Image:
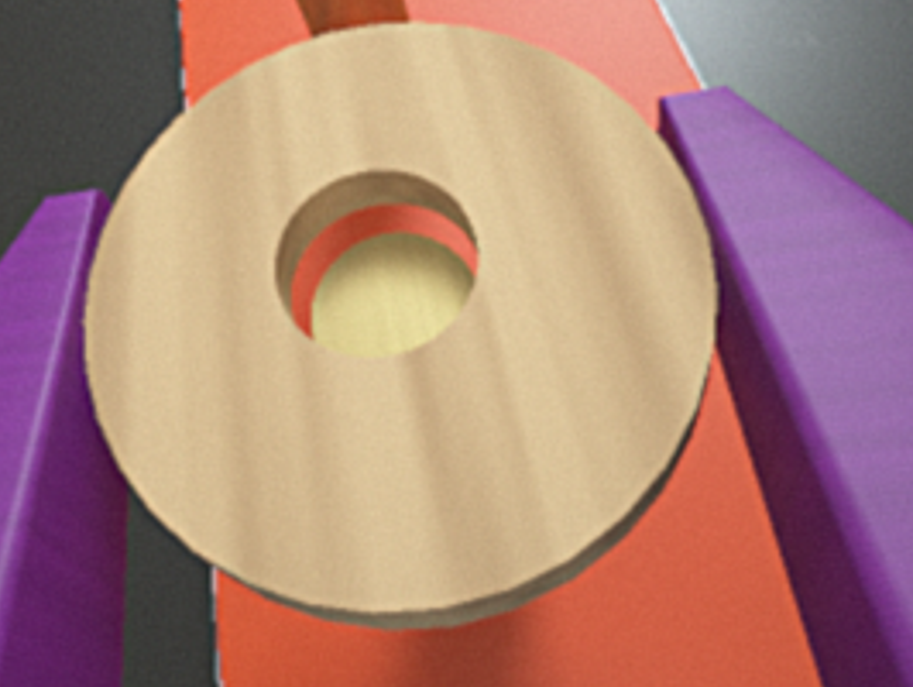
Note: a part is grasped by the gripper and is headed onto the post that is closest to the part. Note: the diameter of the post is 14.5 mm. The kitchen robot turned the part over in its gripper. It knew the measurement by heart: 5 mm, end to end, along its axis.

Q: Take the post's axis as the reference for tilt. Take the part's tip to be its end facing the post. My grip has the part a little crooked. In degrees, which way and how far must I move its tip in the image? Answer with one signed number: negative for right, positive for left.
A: -2°
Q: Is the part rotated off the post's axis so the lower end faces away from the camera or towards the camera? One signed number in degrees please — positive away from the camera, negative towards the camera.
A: -1
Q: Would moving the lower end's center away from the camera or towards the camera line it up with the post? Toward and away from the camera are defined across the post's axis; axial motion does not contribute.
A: Towards
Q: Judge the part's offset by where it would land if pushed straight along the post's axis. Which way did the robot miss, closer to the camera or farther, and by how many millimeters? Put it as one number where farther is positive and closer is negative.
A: +1.6 mm
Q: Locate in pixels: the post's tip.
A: (395, 311)
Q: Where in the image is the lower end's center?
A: (386, 289)
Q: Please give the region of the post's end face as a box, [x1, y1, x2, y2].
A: [311, 233, 484, 399]
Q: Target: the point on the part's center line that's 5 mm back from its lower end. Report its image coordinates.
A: (374, 260)
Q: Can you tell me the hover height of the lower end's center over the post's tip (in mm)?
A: 1.2 mm
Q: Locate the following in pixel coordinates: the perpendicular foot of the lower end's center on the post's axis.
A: (393, 305)
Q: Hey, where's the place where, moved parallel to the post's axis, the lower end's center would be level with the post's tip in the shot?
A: (388, 295)
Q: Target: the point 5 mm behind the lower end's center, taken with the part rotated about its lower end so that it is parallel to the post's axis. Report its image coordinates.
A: (373, 262)
